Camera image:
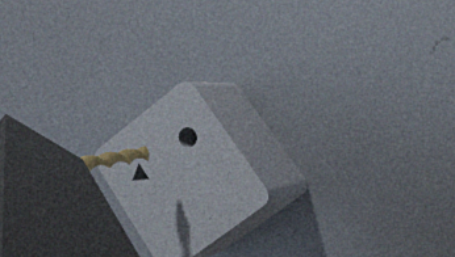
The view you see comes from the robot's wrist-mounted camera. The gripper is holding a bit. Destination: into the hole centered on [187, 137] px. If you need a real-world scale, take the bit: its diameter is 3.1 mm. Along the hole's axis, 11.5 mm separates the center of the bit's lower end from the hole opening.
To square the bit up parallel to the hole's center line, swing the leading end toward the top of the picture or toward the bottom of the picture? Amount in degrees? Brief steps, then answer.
Leading end at (146, 153)
20 mm back along its center line: (97, 162)
If it were straight, that would be at (100, 159)
The difference has a component of 2.8 px toward the bottom of the picture
At about 5.42 px/mm, that's 2.8 / 5.42 = 0.5 mm
Its back end leans asin(0.5 / 20) = 1° that way, so its leading end points toward the top of the picture
=> 1° down
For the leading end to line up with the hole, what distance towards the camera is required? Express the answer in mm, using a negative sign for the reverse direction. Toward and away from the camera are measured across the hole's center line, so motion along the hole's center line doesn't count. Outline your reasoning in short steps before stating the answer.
Leading end at (146, 153), hole at (187, 137)
Gap along the axis ≈ 11.5 mm
Pushed straight in, it lands at (169, 150)
Its miss has a component of 20.1 px further from the camera
Scale that way ≈ 4.28 px/mm
Offset = 20.1 / 4.28 = 4.7 mm
=> 4.7
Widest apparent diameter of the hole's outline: 20 px
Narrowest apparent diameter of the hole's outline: 18 px
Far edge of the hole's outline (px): (178, 138)
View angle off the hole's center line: 23°
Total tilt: 3°
